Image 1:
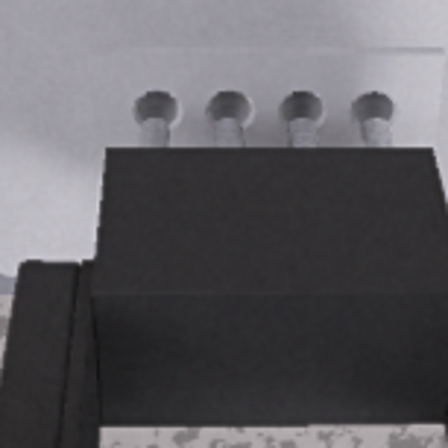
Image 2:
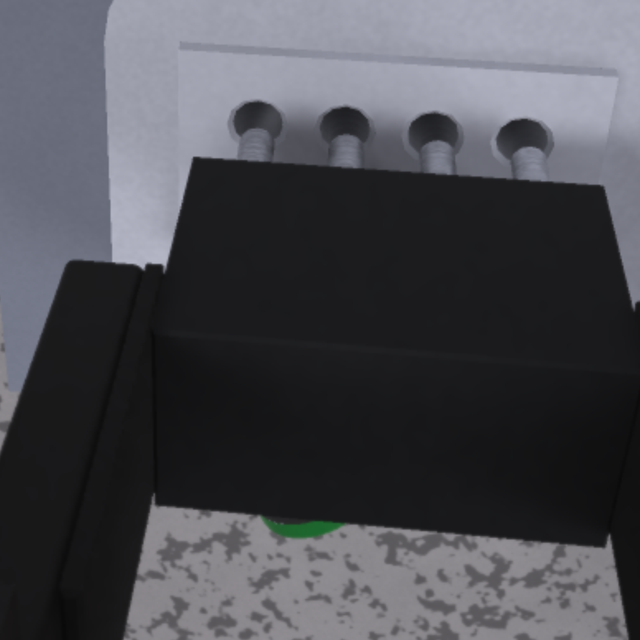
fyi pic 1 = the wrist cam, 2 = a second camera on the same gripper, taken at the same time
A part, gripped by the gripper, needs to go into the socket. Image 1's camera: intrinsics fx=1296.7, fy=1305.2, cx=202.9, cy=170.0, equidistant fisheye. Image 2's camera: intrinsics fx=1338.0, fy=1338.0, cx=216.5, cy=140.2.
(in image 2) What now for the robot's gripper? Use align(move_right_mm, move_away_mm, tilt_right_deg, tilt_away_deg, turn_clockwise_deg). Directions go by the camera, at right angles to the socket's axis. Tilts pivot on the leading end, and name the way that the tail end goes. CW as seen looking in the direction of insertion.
align(-0.3, 0.2, 0, 0, 0)

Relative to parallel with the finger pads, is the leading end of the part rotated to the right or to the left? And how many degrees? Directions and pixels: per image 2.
0°
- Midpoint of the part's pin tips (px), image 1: (264, 160)
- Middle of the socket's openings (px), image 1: (265, 141)
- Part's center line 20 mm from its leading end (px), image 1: (272, 276)
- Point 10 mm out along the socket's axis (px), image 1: (269, 194)
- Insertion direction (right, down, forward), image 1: [0.00, -0.57, 0.82]
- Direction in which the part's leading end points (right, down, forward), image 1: [0.00, -0.57, 0.82]
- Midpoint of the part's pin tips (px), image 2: (388, 190)
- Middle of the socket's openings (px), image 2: (385, 171)
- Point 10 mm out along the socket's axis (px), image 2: (384, 233)
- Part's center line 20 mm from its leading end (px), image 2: (386, 331)
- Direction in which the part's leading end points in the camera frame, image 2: [0.11, -0.52, 0.85]
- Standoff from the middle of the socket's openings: 3 mm
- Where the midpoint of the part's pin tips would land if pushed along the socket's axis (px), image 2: (388, 169)
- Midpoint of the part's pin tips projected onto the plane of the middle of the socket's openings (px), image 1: (263, 143)
